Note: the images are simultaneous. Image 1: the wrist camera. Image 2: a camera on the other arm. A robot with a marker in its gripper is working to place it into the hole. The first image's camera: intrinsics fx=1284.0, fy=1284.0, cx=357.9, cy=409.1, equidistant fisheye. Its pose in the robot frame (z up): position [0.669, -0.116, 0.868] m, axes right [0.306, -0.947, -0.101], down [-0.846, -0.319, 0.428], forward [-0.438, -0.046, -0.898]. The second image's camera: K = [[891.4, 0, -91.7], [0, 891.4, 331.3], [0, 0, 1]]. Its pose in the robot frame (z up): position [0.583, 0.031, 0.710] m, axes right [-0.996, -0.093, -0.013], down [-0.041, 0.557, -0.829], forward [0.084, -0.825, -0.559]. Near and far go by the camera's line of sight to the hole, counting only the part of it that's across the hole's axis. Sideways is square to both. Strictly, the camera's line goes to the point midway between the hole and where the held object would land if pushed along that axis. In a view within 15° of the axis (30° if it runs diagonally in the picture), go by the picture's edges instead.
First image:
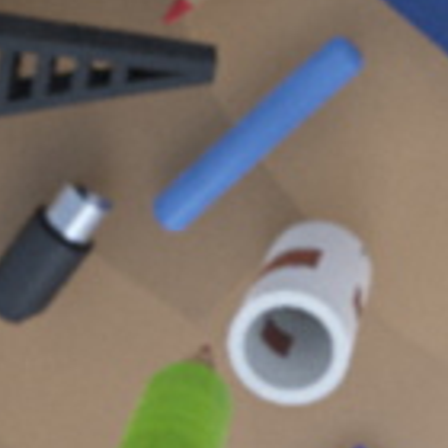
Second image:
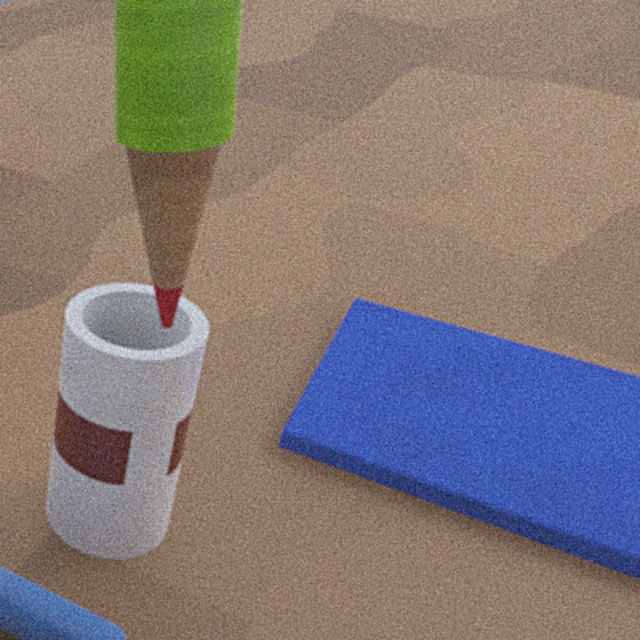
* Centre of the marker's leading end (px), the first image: (206, 349)
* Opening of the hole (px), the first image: (288, 348)
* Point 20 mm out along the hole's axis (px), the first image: (273, 387)
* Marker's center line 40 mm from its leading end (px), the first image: (181, 419)
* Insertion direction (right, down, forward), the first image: [0.10, -0.43, 0.90]
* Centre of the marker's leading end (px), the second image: (166, 325)
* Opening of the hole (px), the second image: (136, 319)
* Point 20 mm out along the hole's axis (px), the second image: (151, 221)
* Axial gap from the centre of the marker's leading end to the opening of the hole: 9.2 mm
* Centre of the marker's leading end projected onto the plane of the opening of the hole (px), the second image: (158, 370)
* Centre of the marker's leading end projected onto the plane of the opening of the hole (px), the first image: (215, 332)

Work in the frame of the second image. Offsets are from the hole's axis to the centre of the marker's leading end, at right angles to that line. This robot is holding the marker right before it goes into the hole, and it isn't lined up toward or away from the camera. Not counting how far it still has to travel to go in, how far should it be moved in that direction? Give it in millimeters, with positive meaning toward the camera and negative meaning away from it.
-15.2 mm

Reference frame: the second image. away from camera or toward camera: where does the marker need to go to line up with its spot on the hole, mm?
away from camera, 15.2 mm

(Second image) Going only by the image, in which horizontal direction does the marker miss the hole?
Rightward

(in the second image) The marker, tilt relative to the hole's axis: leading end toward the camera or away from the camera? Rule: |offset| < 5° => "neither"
neither

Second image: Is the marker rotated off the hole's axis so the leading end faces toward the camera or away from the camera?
Toward

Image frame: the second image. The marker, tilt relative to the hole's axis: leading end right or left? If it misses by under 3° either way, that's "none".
Right

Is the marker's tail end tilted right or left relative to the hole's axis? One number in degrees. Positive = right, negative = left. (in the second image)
-7
